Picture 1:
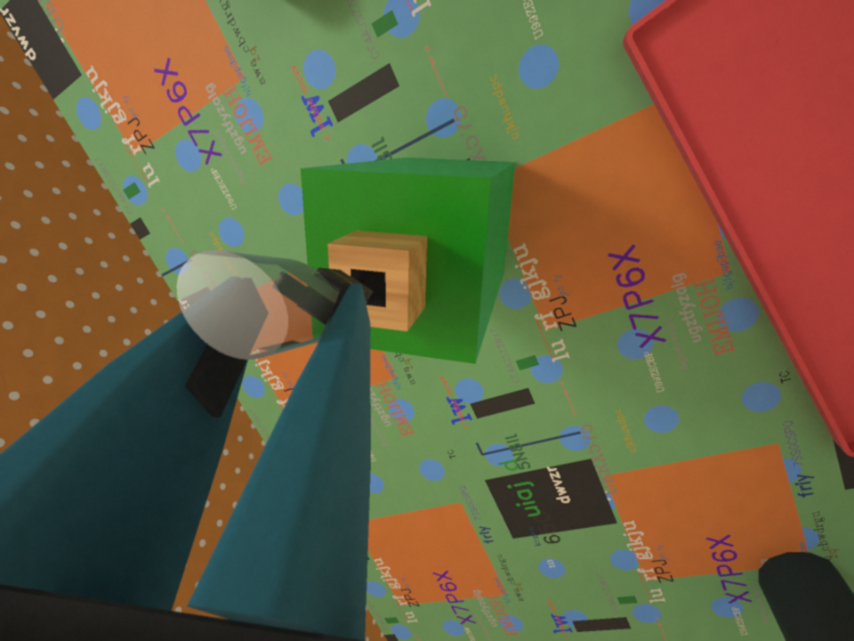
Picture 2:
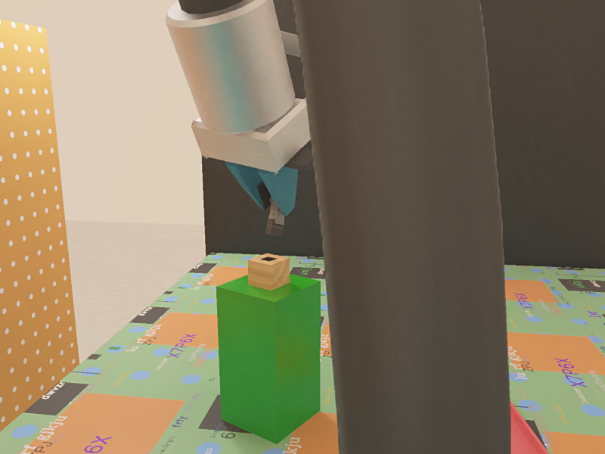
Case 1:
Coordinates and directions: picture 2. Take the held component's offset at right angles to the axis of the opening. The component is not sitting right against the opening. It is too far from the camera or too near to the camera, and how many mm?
Too far from the camera, by 2 mm.

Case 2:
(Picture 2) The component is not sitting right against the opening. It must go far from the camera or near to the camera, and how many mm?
Near to the camera, by 2 mm.

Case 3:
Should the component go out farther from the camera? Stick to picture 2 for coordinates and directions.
No

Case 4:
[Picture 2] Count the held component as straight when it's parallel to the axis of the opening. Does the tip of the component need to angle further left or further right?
Further right

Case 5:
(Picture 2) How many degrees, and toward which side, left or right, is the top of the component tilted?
11 degrees, right

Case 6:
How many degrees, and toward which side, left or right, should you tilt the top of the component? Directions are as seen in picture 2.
11 degrees, left

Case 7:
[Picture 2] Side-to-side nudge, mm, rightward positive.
-4 mm

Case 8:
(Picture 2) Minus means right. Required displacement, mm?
4 mm

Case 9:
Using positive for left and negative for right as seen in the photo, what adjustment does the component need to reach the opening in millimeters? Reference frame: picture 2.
+4 mm

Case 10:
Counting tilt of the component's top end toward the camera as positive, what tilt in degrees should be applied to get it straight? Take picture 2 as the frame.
13°

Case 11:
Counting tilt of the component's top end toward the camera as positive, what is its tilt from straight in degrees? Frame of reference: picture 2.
-13°

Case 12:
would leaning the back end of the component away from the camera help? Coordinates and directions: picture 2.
no
